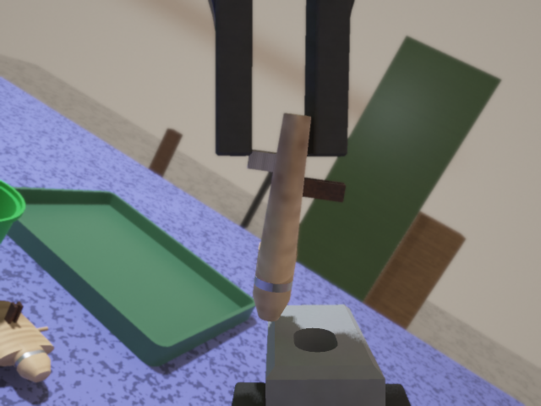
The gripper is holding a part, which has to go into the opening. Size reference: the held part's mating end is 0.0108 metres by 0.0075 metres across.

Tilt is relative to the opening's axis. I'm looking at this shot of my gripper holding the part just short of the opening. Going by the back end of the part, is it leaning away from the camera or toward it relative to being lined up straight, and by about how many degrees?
Toward the camera, 7°
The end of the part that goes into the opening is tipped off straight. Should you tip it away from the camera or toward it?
toward
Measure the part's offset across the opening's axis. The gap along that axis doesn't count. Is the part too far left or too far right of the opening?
left
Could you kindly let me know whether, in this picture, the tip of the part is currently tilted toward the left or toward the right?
The tip is tilted toward the left.
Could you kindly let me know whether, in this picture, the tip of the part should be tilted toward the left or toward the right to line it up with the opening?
The tip should be tilted toward the right.
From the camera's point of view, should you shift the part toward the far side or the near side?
The near side
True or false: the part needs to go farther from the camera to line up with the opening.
False
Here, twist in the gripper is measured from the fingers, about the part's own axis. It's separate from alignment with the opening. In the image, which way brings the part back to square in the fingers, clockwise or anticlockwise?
anticlockwise
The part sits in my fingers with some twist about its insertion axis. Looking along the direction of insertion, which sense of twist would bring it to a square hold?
Counterclockwise
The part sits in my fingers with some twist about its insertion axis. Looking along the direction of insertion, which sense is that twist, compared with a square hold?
Clockwise
